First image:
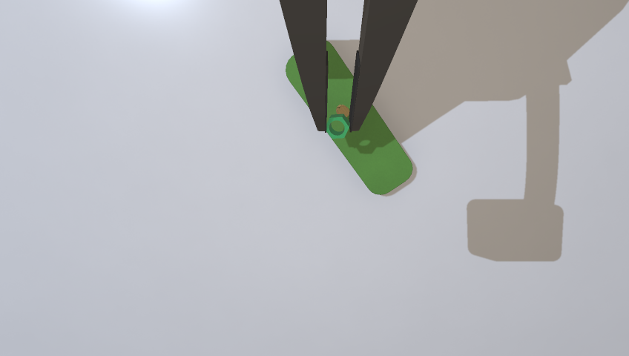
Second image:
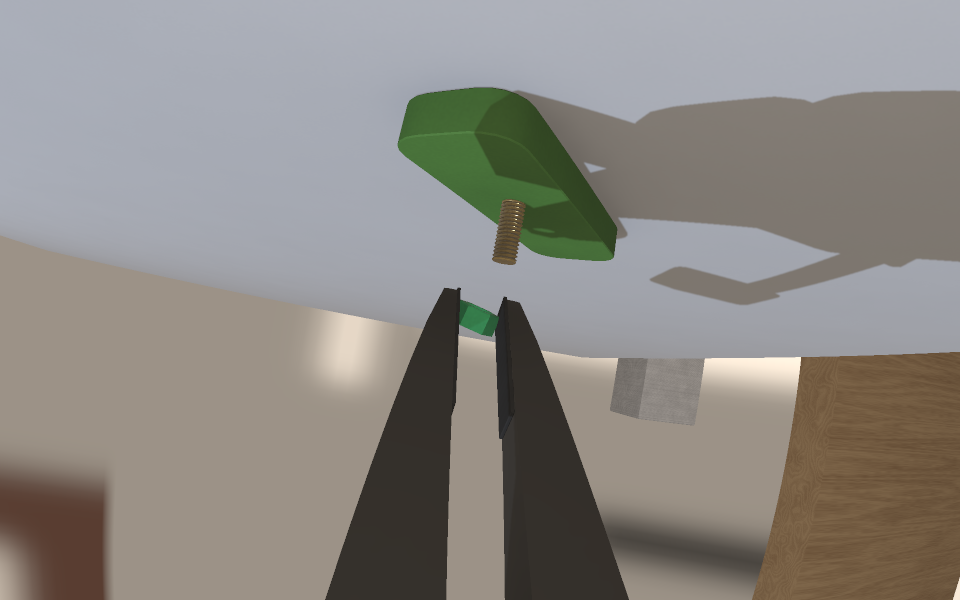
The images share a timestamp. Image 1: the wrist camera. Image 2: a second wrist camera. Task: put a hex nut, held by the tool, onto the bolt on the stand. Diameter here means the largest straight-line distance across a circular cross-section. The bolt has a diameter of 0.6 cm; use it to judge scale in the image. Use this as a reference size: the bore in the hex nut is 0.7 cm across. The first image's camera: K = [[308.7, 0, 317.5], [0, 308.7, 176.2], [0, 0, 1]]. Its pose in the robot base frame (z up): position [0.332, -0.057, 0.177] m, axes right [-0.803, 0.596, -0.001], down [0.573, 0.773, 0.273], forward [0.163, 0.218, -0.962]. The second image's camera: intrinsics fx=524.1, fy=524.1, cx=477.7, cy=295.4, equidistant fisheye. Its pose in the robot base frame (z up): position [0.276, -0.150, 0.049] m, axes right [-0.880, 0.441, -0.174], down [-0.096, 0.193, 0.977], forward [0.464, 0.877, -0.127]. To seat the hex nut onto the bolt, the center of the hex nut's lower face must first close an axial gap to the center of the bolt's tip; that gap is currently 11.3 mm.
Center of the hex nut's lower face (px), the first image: (338, 124)
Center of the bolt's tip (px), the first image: (343, 112)
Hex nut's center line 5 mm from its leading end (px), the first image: (336, 127)
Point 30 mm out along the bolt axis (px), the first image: (349, 117)
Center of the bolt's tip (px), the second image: (503, 261)
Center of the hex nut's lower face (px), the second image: (479, 308)
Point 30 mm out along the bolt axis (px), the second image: (481, 388)
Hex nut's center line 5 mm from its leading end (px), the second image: (471, 327)
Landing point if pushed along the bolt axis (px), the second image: (487, 262)
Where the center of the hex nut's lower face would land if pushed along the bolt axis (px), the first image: (337, 121)
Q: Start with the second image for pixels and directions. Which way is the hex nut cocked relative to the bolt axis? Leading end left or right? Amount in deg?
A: Right, 15°
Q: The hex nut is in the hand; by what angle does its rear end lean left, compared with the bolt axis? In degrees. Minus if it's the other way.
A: 15
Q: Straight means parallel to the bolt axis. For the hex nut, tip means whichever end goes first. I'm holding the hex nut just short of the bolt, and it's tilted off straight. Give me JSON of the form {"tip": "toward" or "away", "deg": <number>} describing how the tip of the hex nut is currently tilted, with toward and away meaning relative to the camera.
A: {"tip": "toward", "deg": 10}
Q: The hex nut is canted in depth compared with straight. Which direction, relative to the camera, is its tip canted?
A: Toward the camera
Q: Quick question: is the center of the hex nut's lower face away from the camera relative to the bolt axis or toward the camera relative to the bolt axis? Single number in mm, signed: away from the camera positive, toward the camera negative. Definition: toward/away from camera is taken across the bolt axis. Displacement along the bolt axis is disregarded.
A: 4
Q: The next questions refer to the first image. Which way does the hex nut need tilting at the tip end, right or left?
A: Left
